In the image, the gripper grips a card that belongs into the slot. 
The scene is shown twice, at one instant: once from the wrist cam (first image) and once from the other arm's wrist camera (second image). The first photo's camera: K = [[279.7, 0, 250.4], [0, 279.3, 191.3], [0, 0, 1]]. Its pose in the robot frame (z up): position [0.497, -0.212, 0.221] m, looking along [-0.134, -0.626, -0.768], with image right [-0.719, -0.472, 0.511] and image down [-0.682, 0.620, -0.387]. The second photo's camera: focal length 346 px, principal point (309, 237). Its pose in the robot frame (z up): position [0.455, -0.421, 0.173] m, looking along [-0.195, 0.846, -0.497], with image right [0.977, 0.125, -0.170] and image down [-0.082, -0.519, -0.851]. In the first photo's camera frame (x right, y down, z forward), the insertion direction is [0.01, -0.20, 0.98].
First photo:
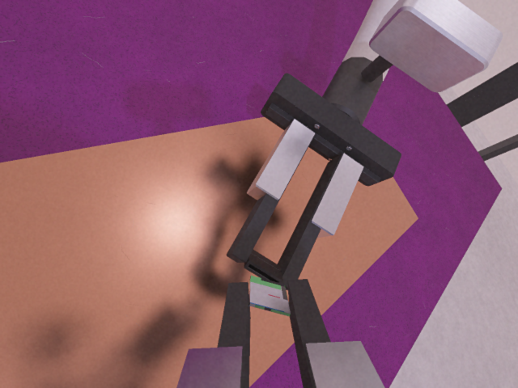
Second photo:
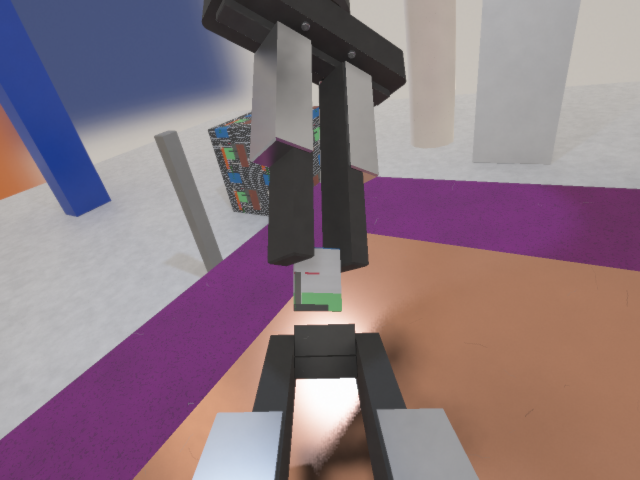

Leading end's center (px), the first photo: (267, 281)
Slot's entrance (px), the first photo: (263, 274)
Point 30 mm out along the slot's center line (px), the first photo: (265, 299)
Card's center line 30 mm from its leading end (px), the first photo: (269, 307)
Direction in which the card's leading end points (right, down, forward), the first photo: [0.01, -0.19, 0.98]
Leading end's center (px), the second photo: (318, 311)
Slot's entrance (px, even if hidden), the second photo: (324, 324)
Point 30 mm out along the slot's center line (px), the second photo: (322, 263)
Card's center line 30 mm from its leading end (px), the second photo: (317, 251)
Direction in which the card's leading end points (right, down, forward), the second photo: [0.01, 0.96, -0.29]
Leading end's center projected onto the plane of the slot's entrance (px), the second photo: (318, 324)
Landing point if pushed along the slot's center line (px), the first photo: (266, 276)
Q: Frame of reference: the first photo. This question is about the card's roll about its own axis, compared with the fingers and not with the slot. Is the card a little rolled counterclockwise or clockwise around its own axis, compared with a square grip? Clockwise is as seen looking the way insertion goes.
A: Clockwise
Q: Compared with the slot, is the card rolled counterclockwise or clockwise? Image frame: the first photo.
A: Counterclockwise
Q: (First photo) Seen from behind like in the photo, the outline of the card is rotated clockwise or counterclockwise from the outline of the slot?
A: counterclockwise
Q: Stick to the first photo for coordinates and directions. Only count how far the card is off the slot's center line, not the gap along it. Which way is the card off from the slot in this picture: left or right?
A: right
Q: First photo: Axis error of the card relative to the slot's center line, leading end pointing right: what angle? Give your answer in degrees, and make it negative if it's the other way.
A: 0
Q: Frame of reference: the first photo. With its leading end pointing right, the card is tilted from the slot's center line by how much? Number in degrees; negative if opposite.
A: 0
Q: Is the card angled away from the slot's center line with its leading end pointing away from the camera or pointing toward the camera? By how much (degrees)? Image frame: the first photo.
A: 0 degrees
